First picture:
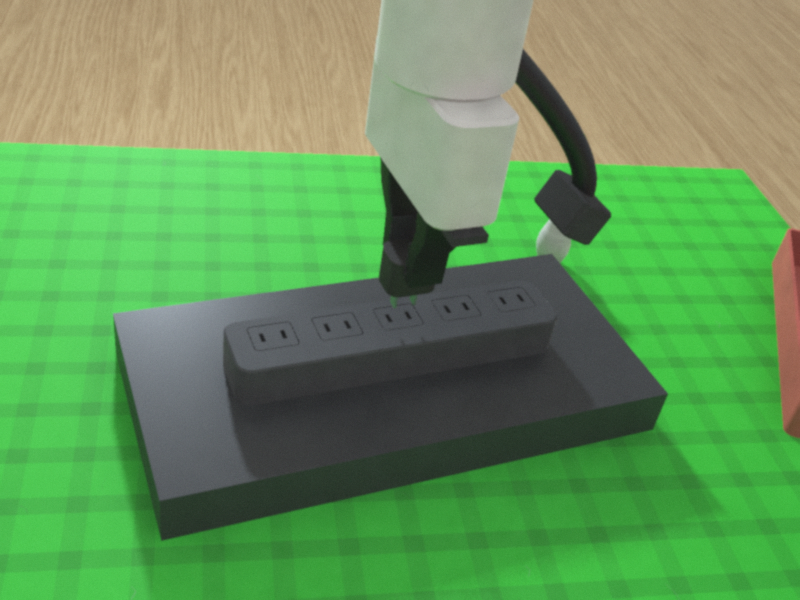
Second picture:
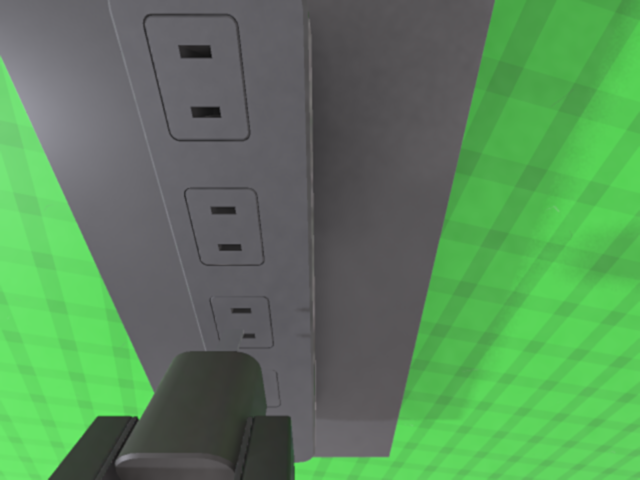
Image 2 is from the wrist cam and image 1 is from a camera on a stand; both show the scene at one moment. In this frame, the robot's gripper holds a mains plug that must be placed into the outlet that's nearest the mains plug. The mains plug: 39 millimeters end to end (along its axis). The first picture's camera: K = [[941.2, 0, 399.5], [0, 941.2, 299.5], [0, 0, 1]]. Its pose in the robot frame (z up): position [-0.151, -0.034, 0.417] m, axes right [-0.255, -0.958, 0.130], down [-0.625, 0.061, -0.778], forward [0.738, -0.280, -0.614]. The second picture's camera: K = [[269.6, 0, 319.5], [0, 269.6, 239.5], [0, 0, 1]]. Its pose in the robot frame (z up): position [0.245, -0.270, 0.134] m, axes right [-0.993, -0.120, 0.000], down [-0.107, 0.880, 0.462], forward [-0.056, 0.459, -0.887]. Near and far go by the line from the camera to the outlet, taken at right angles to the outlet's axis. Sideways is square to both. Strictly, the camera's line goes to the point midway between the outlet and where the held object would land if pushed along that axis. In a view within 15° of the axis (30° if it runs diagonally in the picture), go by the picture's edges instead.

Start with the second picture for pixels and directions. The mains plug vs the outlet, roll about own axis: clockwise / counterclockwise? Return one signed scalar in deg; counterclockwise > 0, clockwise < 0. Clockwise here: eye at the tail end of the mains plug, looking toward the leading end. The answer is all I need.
0

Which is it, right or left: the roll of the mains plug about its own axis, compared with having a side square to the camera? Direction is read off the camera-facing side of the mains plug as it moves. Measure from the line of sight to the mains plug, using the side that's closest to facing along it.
Left

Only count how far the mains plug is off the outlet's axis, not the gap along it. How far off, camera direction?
1 mm too close to the camera.

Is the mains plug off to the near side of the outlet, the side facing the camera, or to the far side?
near
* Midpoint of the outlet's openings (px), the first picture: (398, 316)
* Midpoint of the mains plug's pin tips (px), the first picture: (402, 303)
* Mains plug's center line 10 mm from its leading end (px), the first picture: (405, 290)
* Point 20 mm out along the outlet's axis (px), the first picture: (402, 290)
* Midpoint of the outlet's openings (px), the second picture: (243, 323)
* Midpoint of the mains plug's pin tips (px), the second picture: (237, 343)
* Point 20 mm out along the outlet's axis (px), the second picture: (227, 371)
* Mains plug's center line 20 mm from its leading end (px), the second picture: (217, 402)
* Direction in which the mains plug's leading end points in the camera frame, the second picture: [0.00, -0.46, 0.89]
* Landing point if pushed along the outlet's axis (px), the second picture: (244, 321)
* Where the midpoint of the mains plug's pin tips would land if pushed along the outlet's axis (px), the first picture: (400, 317)
